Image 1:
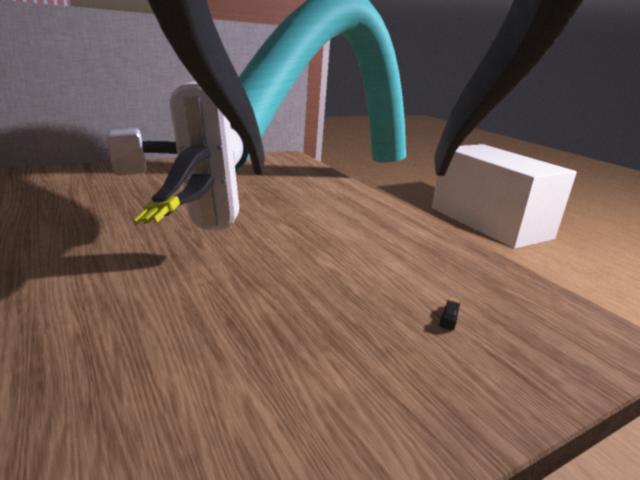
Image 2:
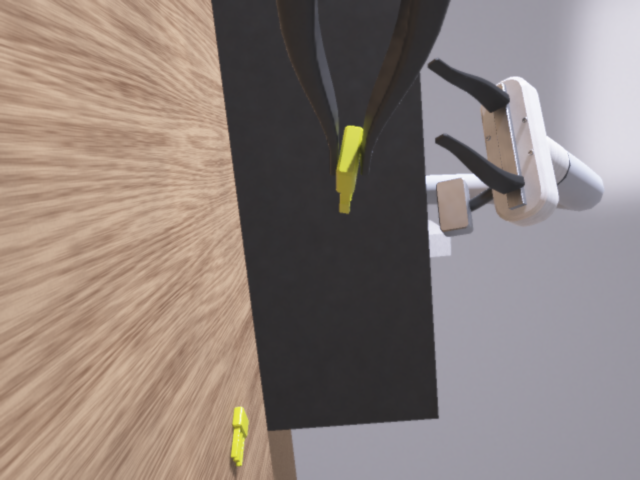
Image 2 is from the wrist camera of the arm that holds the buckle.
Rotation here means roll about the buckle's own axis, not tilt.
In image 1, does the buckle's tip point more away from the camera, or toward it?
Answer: Toward
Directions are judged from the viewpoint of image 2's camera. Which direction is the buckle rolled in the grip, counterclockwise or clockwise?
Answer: Clockwise
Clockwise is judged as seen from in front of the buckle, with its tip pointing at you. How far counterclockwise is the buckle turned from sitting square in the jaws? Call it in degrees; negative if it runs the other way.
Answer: +9
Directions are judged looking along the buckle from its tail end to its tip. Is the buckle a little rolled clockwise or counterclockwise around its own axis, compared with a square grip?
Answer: Clockwise
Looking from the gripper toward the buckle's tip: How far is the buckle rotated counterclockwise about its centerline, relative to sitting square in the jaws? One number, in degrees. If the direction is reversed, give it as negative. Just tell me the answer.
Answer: -9
